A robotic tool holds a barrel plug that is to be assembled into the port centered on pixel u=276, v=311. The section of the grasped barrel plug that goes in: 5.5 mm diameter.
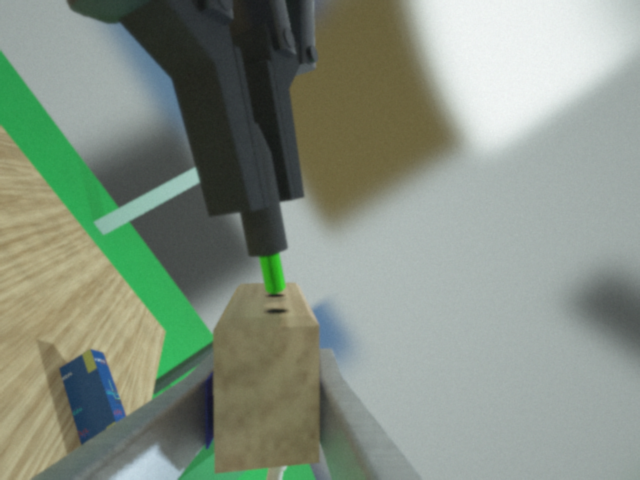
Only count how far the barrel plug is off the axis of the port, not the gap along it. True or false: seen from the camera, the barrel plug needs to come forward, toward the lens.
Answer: False

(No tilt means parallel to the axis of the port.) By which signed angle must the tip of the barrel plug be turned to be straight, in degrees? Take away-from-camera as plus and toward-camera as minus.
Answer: -7°

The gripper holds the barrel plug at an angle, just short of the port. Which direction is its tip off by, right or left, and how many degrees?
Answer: Right, 10 degrees
